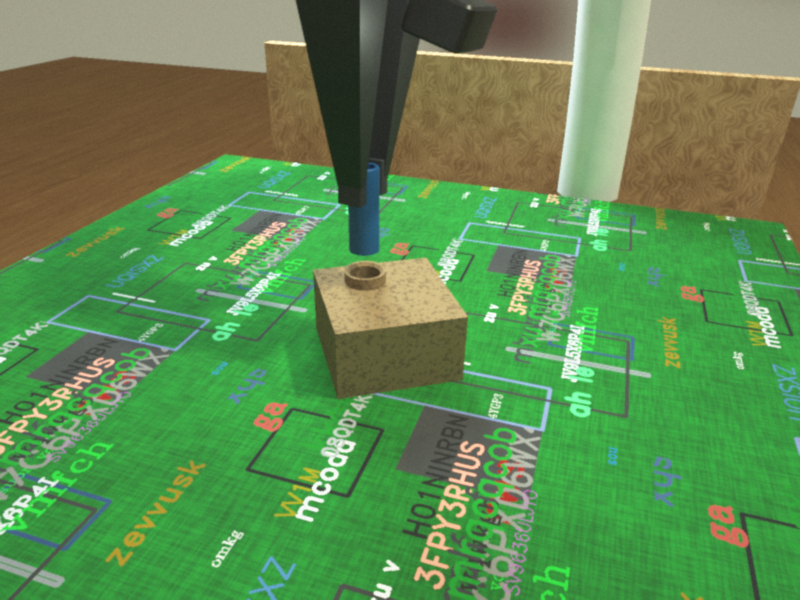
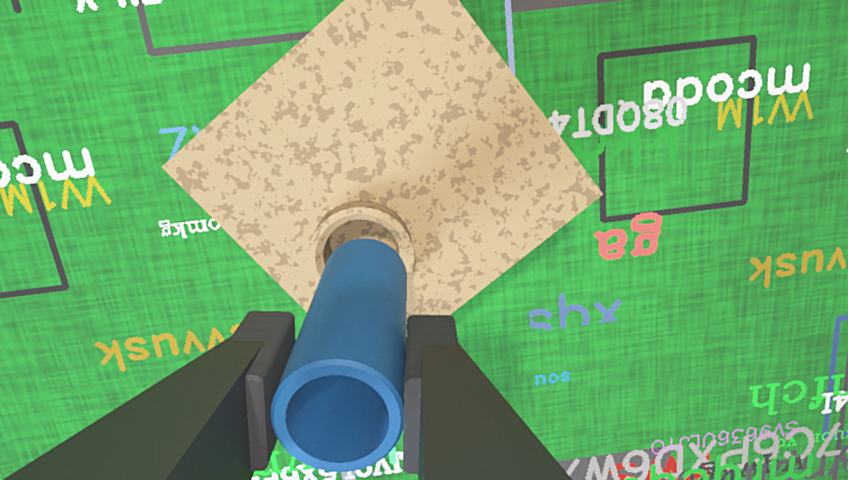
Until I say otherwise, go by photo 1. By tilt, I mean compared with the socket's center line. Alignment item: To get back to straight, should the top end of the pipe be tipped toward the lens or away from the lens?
The top end should be tipped 3° toward the lens.
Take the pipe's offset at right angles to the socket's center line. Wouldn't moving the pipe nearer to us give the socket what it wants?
No
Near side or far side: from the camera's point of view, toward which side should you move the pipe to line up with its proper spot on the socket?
Far side
